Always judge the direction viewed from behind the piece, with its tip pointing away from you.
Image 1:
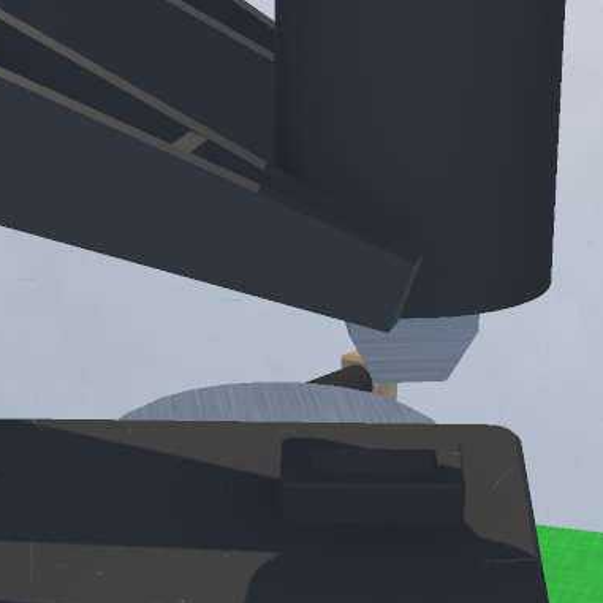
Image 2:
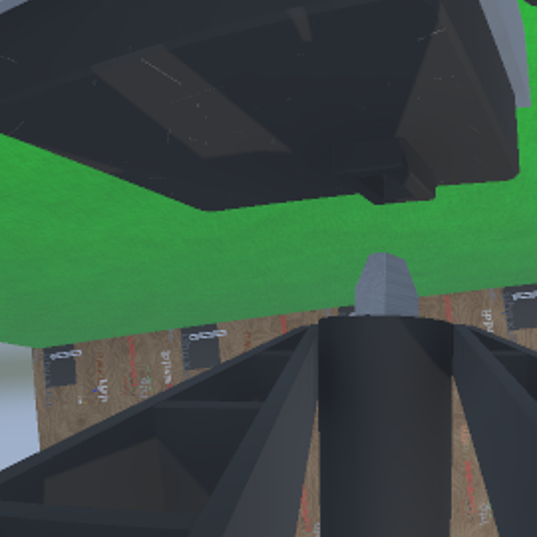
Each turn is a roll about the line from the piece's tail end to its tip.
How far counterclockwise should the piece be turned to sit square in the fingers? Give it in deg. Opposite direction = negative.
-27
